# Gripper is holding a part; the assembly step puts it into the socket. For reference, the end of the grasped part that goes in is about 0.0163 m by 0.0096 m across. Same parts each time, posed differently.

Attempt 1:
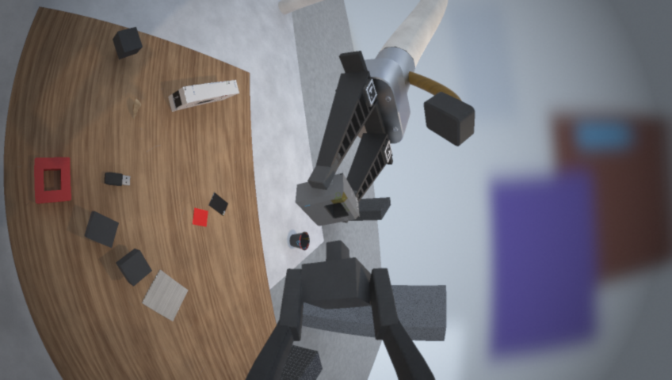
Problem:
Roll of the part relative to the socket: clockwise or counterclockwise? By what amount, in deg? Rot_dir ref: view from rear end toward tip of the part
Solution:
0°
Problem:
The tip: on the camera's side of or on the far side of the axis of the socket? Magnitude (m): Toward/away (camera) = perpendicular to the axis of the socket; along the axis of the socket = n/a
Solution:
0.0003 m to the camera's side
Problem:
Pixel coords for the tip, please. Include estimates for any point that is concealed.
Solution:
(338, 245)
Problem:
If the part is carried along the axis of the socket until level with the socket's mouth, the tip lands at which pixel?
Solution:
(337, 210)

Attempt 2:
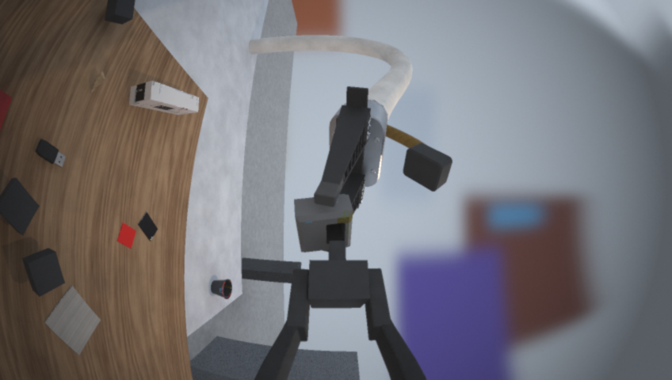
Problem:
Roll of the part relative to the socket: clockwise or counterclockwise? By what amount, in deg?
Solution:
1° clockwise
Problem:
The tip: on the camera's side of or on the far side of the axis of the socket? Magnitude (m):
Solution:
0.0059 m to the far side
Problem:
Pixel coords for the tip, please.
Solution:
(336, 245)
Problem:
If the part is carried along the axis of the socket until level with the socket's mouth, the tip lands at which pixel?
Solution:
(335, 239)

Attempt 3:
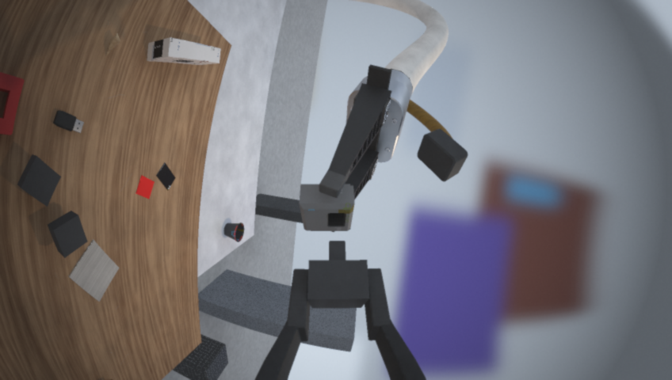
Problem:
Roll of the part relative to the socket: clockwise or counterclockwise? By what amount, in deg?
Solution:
0°
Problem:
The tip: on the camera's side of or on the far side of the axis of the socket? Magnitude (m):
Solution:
0.0000 m
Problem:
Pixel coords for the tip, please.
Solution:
(336, 245)
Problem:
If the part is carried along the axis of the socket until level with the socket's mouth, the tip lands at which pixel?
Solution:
(336, 220)

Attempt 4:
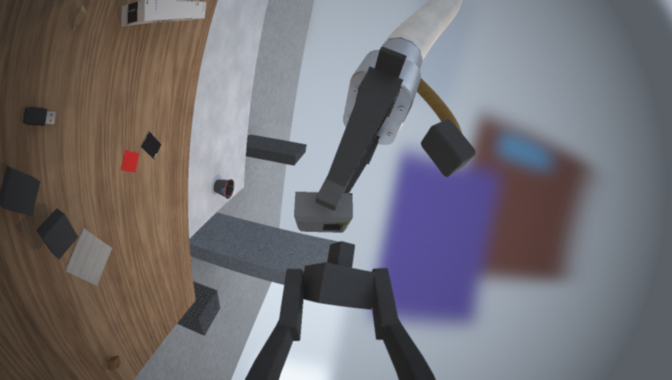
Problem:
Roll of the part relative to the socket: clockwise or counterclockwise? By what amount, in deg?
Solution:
20° clockwise
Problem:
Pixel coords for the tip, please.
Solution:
(342, 244)
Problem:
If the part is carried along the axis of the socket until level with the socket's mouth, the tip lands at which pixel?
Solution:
(342, 226)

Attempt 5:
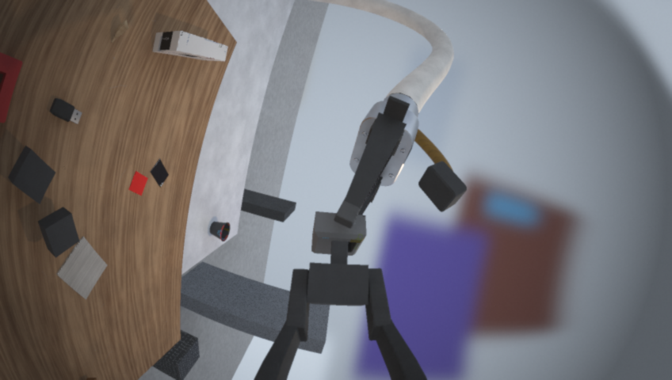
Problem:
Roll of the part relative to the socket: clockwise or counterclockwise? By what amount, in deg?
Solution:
7° counterclockwise
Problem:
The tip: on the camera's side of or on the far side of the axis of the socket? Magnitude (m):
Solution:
0.0194 m to the camera's side
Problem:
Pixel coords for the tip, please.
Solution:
(339, 244)
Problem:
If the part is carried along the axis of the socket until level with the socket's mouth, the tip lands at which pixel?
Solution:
(339, 235)

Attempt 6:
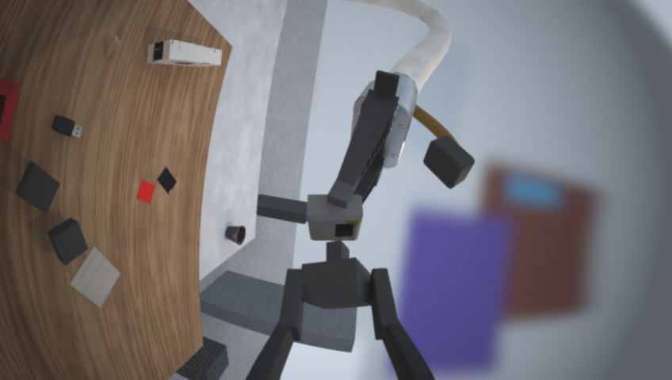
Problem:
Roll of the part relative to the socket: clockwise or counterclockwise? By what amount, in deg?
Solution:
22° counterclockwise
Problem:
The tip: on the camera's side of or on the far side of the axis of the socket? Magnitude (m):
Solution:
0.0011 m to the camera's side
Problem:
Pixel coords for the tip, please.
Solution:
(338, 245)
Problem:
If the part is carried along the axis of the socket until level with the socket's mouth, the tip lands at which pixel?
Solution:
(337, 230)

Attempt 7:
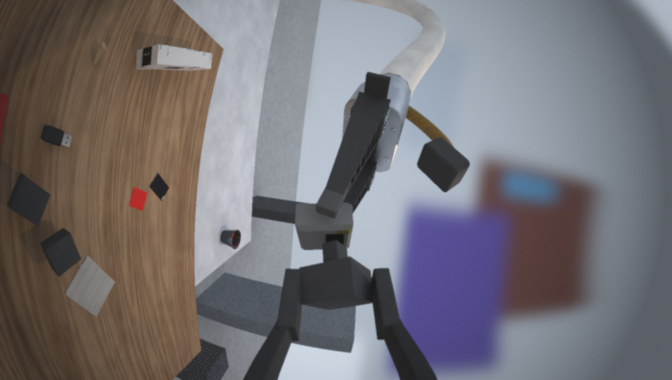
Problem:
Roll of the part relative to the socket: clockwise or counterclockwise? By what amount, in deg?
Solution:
27° counterclockwise
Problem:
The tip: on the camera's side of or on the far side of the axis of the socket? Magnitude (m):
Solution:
0.0001 m to the far side
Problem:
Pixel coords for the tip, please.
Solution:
(334, 245)
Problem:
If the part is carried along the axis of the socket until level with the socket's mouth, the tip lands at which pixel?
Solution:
(334, 240)

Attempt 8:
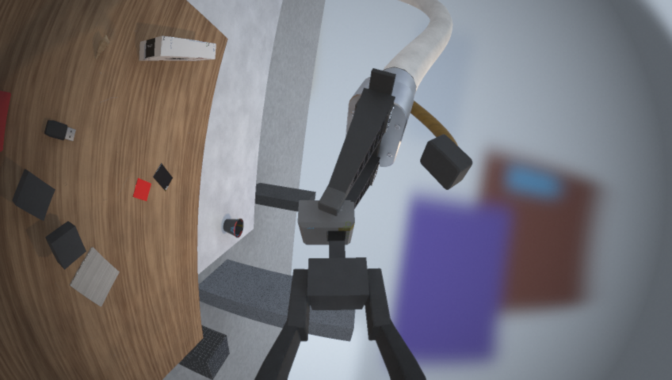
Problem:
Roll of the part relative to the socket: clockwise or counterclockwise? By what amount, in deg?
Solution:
1° counterclockwise
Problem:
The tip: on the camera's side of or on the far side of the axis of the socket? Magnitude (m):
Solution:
0.0000 m
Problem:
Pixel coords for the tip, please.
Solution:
(336, 246)
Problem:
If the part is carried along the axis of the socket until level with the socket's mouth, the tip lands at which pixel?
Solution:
(336, 236)
